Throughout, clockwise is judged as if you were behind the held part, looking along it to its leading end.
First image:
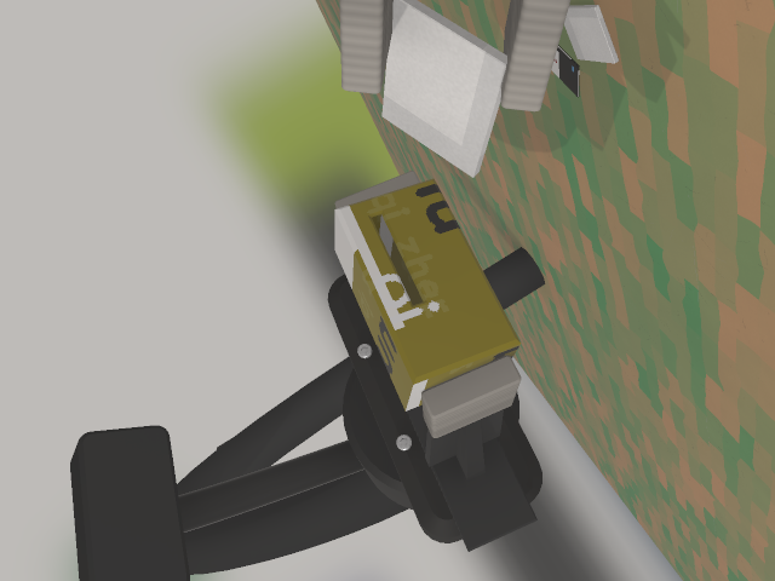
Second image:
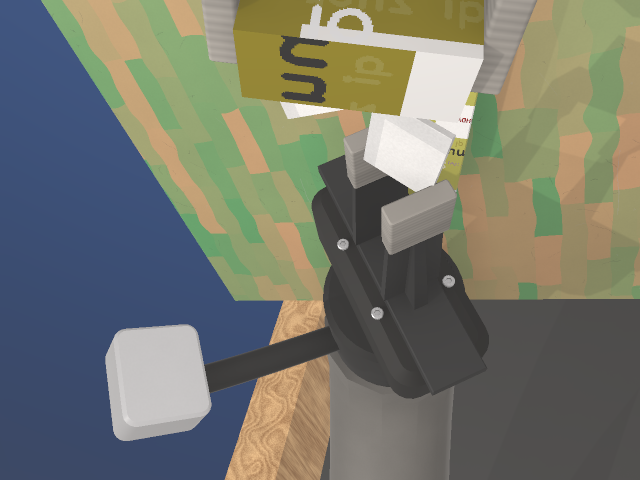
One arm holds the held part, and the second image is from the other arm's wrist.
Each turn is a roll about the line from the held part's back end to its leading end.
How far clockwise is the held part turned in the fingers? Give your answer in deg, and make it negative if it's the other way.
+31.2

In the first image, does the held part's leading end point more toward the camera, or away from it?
away

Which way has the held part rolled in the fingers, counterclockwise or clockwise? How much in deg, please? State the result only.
31.2° clockwise

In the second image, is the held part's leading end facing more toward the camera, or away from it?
toward
